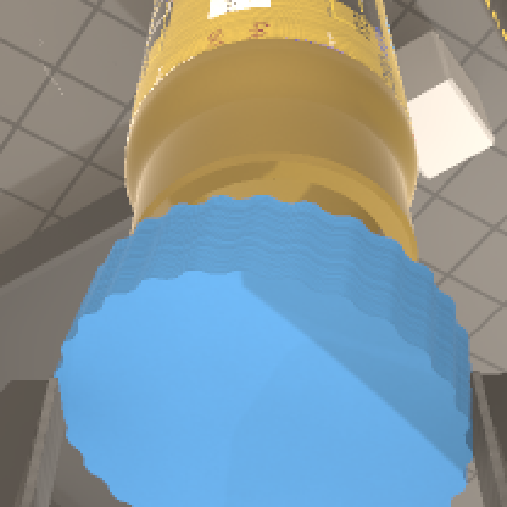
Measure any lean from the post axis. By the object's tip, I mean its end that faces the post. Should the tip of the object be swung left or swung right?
It should be swung left.
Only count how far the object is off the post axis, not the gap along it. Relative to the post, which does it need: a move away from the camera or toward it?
away
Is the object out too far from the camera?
No
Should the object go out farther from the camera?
Yes
